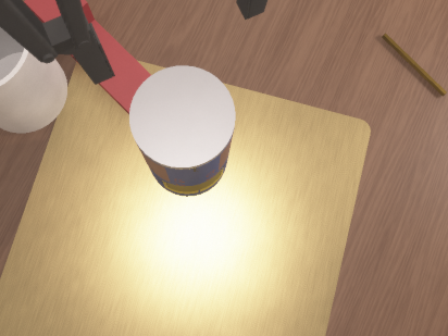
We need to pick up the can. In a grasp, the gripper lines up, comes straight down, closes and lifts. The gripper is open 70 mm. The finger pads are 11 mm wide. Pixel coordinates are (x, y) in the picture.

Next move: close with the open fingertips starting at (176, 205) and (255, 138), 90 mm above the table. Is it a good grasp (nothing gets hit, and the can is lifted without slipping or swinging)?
No
